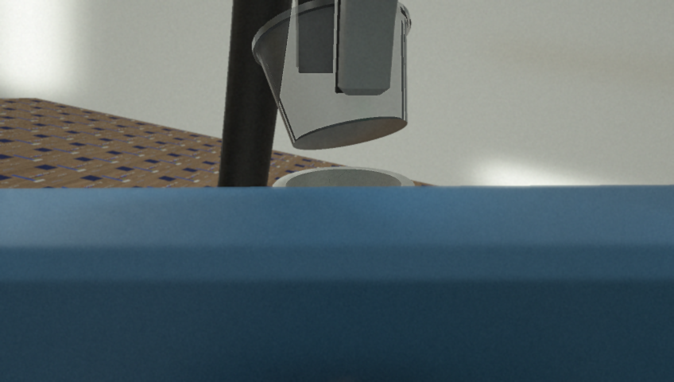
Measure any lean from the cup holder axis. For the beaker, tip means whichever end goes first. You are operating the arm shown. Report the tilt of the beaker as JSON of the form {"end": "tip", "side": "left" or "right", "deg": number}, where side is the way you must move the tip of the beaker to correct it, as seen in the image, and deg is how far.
{"end": "tip", "side": "left", "deg": 11}
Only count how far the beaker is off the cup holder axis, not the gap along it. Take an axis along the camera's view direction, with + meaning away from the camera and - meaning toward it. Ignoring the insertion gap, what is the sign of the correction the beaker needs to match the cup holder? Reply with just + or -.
+
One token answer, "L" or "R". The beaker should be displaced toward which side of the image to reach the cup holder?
L
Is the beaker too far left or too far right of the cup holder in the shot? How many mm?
Right, 2 mm
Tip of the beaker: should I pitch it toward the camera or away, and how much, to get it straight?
Away, 20°
